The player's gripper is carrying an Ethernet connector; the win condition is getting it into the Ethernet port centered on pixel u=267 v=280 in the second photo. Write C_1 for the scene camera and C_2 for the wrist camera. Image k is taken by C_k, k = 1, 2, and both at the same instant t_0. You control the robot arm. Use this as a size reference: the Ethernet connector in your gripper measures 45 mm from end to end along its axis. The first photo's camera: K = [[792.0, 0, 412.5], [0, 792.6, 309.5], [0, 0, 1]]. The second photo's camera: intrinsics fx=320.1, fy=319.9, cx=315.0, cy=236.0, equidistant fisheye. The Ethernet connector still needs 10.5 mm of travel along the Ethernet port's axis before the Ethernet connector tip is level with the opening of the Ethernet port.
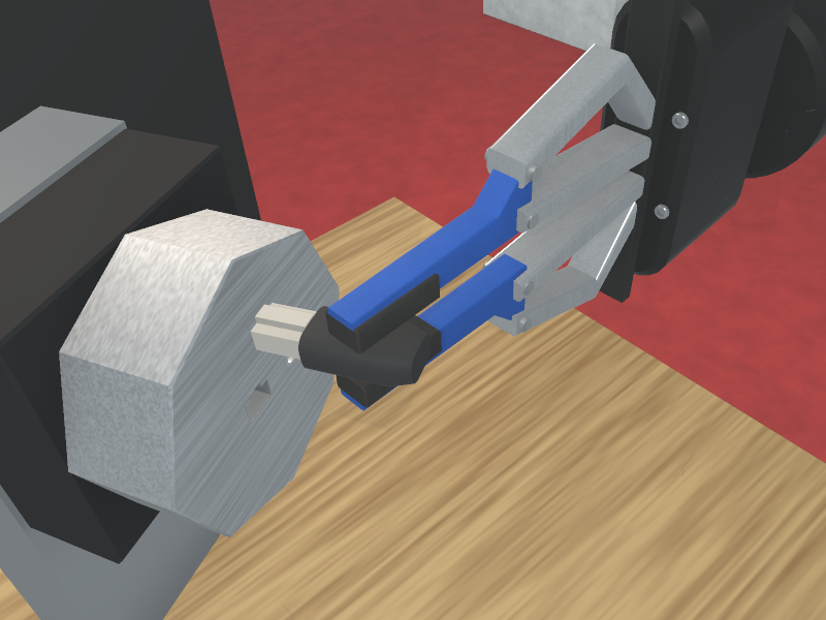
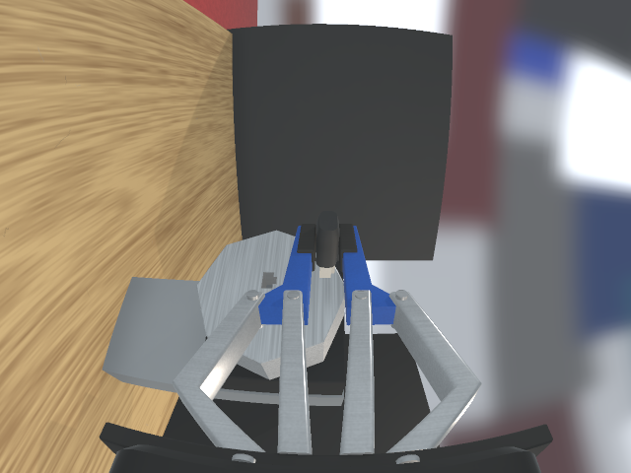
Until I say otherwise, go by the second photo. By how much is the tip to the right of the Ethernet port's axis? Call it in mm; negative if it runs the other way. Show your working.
Tip at (325, 269), Ethernet port at (267, 280)
Gap along the axis ≈ 10.5 mm
Pushed straight in, it lands at (324, 279)
Its miss has a component of 56.9 px to the right
Scale that way ≈ 1.61 px/mm
Offset = 56.9 / 1.61 = 35.3 mm
Answer: 35.3
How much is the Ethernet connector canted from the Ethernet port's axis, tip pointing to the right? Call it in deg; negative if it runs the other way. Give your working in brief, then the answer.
Tip at (325, 269)
30 mm back along its center line: (327, 239)
If it were straight, that would be at (325, 237)
The difference has a component of 1.0 px to the right
At about 1.91 px/mm, that's 1.0 / 1.91 = 0.5 mm
Its tail end leans asin(0.5 / 30) = 1° that way, so its tip points to the left
Answer: -1
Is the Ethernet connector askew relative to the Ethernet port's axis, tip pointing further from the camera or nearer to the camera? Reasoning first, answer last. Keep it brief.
Tip at (325, 269)
30 mm back along its center line: (327, 239)
If it were straight, that would be at (325, 237)
The difference has a component of 2.0 px nearer to the camera
At about 1.49 px/mm, that's 2.0 / 1.49 = 1.3 mm
Its tail end leans asin(1.3 / 30) = 2° that way, so its tip points further from the camera
Answer: Further
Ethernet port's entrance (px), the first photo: (258, 401)
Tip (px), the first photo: (263, 325)
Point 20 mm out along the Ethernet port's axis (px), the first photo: (316, 418)
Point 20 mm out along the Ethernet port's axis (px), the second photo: (263, 261)
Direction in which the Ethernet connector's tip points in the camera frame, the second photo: [-0.01, 0.61, 0.79]
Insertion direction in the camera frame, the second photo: [0.01, 0.65, 0.76]
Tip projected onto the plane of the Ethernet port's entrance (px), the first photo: (230, 316)
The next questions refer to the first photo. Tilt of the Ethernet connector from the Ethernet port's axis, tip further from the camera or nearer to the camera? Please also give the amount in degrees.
0 degrees
